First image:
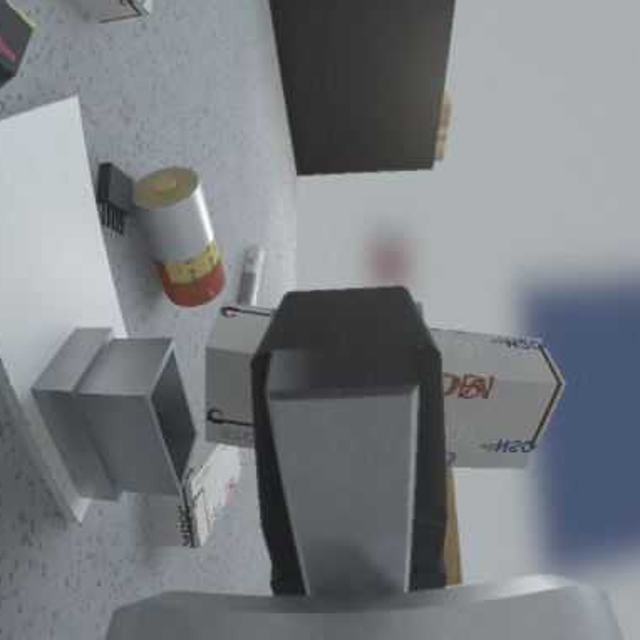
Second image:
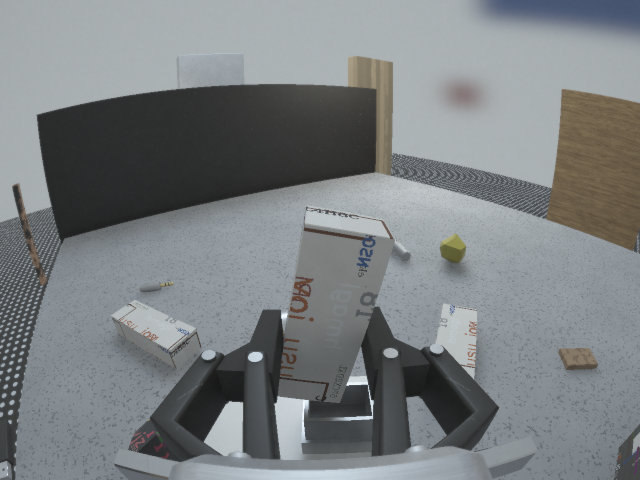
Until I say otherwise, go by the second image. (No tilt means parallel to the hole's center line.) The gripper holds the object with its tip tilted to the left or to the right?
The tip is tilted to the left.
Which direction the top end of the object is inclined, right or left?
It is inclined to the right.
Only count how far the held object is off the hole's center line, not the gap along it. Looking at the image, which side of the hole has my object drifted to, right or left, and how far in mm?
Left, 14.2 mm
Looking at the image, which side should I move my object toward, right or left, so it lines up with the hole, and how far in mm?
Right, 14.2 mm
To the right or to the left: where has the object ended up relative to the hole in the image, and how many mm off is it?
To the left, 14.2 mm
